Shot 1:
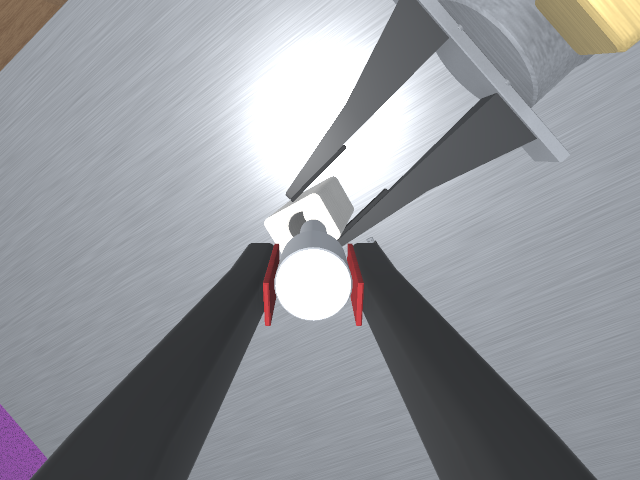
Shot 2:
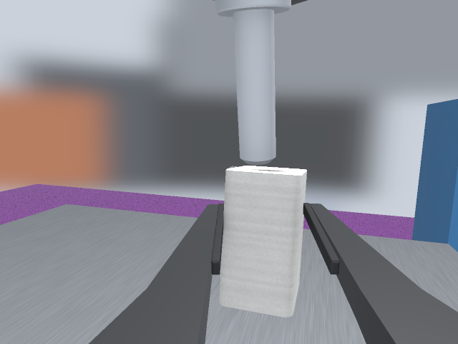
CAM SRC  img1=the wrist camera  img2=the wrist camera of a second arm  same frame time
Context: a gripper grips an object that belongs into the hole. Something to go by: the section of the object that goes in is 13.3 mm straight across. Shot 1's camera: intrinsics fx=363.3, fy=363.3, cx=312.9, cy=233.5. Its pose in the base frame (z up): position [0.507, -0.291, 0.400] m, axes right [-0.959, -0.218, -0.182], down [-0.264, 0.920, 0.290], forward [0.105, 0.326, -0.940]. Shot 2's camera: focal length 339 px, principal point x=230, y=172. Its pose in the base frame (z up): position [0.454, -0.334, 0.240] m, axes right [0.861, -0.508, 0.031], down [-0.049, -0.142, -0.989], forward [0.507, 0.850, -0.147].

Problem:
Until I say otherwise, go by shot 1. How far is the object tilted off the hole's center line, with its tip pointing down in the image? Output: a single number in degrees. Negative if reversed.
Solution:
+6

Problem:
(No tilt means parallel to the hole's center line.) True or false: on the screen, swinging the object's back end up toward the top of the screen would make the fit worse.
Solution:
True

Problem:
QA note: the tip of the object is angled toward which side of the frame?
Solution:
Left

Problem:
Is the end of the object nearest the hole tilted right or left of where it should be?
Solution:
left

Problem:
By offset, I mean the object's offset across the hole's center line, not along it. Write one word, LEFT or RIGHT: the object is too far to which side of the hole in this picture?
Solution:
RIGHT

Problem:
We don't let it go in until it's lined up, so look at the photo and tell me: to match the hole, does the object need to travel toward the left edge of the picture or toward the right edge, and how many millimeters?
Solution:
Toward the left edge, 5.9 mm

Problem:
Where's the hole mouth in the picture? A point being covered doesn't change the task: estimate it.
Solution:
x=303, y=227

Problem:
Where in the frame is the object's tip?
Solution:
x=313, y=231

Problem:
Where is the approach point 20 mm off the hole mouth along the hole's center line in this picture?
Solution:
x=292, y=240

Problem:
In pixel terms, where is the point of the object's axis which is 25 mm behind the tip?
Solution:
x=313, y=244

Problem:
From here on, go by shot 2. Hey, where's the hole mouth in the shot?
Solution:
x=268, y=169

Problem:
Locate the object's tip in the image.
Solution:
x=257, y=161

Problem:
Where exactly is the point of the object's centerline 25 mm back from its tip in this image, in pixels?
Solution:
x=255, y=92

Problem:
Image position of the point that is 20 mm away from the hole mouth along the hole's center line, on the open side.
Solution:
x=272, y=116

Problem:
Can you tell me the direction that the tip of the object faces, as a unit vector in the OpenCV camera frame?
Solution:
[0.06, 0.95, 0.32]

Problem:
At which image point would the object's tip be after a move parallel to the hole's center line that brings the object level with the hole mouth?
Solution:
x=257, y=169

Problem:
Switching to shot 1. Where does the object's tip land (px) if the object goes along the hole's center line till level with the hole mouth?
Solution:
x=314, y=229
